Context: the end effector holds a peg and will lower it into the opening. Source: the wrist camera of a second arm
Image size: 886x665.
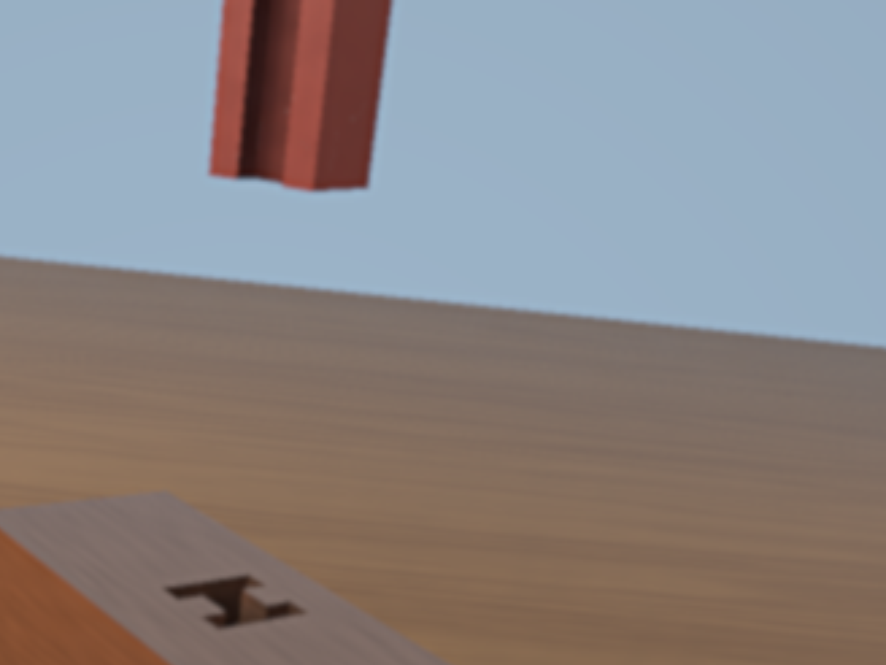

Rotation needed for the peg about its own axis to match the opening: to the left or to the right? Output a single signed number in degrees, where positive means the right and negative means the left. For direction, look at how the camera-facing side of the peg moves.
-24
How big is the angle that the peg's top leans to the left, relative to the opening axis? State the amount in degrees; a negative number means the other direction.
0
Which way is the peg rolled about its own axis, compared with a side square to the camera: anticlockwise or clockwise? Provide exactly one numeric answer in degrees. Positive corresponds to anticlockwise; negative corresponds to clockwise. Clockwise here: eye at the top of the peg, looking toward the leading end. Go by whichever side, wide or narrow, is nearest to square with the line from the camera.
-30
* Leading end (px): x=289, y=182
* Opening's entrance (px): x=234, y=600
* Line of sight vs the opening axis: 67°
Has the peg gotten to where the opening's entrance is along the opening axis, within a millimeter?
No
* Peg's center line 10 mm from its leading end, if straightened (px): x=297, y=107
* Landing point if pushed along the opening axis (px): x=243, y=599
